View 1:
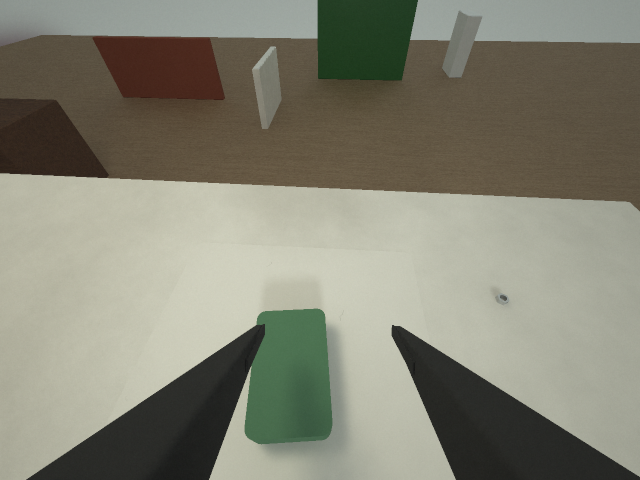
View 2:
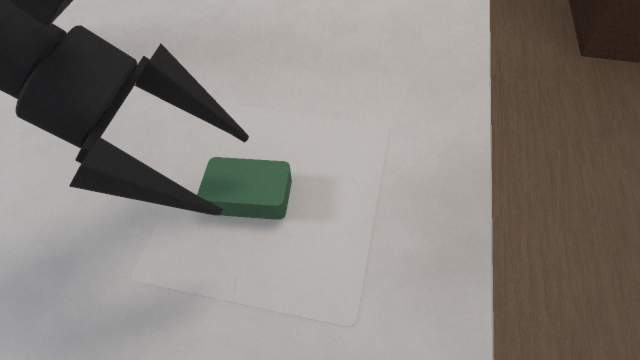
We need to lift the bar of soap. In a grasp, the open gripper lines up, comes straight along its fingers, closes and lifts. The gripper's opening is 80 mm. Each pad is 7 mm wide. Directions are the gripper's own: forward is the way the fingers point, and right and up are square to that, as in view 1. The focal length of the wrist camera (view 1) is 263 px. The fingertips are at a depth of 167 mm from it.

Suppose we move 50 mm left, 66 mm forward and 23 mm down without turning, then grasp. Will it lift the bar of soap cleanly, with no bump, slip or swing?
No.

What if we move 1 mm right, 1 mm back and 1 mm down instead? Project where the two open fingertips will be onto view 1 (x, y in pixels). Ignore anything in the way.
(265, 331) and (392, 332)

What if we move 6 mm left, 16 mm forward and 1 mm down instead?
(262, 319) and (377, 320)
